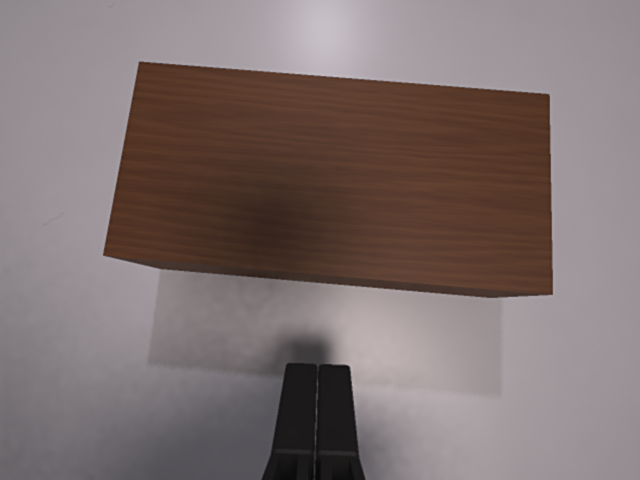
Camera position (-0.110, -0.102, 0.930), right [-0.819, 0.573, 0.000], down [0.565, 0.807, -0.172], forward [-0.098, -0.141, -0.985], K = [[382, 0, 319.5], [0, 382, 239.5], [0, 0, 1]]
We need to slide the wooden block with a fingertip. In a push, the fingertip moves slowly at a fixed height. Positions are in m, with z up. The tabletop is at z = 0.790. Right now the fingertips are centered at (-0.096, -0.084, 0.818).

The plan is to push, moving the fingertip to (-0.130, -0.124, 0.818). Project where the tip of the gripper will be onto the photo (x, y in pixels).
(332, 208)

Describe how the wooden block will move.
It slides along with almost no turn.
